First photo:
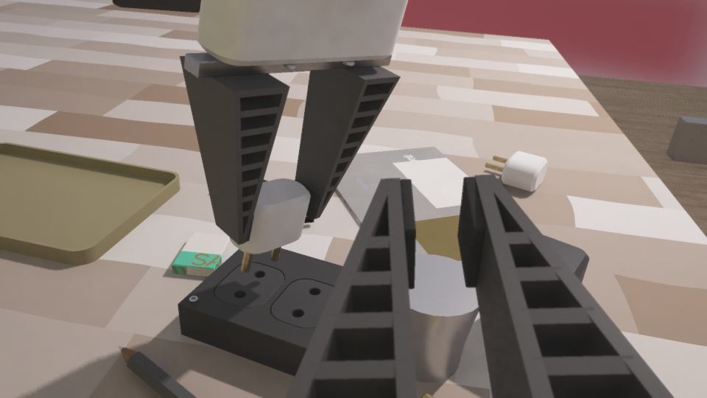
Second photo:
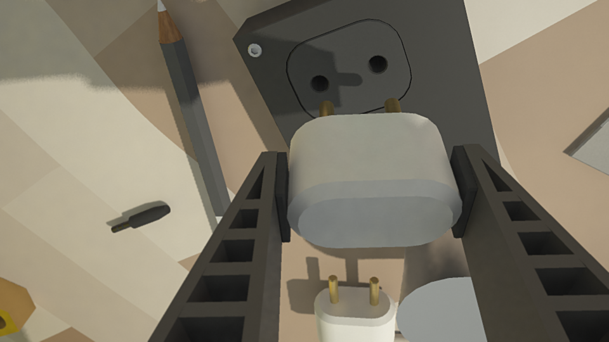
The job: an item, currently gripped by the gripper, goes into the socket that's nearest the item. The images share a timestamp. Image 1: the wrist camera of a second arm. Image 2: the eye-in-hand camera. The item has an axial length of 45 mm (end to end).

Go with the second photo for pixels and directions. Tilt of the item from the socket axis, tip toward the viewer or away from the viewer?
toward
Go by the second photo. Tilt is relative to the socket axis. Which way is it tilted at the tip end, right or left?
left
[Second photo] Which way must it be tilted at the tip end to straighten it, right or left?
right
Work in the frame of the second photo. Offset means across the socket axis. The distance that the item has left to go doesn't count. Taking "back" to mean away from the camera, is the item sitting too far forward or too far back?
too far back
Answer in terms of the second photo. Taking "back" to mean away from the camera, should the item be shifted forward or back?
forward
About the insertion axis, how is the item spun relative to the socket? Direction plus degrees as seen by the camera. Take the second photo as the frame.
CW 20.7°
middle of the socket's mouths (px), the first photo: [250, 283]
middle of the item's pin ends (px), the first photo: [260, 265]
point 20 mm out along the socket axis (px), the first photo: [249, 252]
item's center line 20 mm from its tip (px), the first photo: [266, 233]
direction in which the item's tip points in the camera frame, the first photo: [-0.25, 0.84, 0.48]
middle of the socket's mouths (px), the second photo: [347, 74]
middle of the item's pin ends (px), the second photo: [358, 104]
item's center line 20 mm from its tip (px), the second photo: [364, 149]
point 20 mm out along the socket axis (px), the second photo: [344, 105]
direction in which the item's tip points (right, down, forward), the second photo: [0.01, -0.70, 0.72]
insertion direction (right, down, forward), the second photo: [0.14, -0.58, 0.80]
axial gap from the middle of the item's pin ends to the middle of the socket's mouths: 12.2 mm
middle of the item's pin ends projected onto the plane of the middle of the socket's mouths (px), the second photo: [359, 85]
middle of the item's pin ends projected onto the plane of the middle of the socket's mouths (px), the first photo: [260, 284]
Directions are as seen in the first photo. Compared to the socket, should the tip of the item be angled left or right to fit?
Right.
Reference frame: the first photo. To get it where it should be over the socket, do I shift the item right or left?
left
